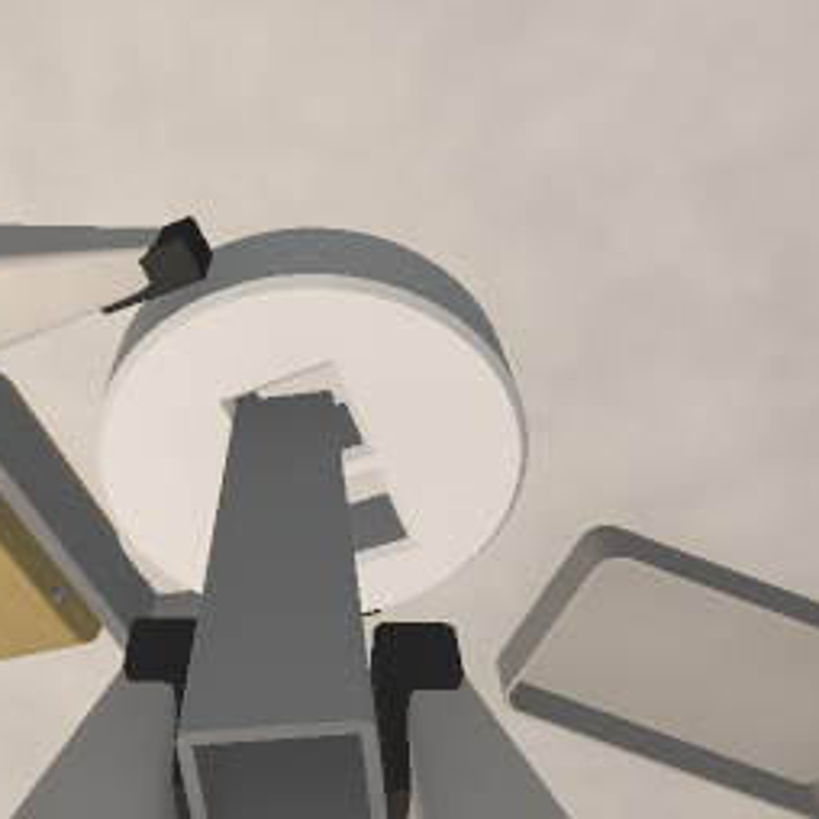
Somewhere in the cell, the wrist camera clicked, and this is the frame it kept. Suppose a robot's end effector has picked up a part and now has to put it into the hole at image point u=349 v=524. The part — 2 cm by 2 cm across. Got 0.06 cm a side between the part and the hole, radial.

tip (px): (289, 441)
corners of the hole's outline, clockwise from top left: (287, 504), (378, 476), (409, 543), (322, 568)
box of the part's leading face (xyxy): [233, 389, 343, 490]
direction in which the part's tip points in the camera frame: [0.08, -0.37, 0.93]
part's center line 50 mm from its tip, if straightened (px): (288, 628)
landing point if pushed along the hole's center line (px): (289, 425)
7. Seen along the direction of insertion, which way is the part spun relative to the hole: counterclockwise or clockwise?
It's spun clockwise.
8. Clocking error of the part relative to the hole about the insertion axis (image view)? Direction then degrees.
CW 15 deg
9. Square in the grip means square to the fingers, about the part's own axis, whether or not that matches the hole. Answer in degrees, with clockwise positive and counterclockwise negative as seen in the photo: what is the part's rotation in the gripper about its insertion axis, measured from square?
-7°
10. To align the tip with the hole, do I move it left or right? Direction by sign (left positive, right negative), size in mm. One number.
-12
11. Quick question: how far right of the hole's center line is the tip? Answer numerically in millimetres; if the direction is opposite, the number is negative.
-12
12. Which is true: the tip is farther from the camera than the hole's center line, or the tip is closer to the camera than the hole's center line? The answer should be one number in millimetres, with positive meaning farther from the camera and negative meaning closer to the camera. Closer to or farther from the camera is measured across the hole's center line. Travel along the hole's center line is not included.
-28
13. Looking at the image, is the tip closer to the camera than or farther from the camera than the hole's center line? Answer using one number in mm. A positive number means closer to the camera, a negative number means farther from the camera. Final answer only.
28
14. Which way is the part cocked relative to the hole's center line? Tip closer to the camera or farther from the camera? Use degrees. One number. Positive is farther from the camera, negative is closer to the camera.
14
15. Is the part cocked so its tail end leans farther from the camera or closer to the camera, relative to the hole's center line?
closer
